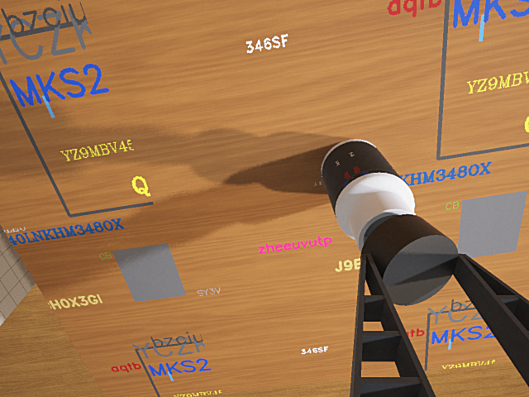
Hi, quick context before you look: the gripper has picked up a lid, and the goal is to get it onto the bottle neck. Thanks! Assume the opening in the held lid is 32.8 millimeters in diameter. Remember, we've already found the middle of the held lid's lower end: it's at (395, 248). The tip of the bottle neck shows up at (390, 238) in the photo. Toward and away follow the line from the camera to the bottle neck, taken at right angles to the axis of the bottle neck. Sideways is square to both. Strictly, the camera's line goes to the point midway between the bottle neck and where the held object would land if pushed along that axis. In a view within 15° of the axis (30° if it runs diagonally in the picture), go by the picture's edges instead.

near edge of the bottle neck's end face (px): (377, 215)
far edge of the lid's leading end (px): (407, 271)
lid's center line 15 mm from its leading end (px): (415, 267)
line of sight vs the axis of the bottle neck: 38.7°
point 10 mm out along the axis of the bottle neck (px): (397, 250)
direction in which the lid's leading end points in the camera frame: [-0.26, -0.43, 0.86]
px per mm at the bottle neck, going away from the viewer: 1.7
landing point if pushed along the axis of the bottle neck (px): (390, 238)
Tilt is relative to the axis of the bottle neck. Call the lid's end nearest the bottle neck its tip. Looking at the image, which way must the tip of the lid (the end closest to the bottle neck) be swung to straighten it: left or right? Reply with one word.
right
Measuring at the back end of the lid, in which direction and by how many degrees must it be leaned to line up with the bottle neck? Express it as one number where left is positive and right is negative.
+13.6°
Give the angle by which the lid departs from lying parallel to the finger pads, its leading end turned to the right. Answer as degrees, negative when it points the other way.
-15.3
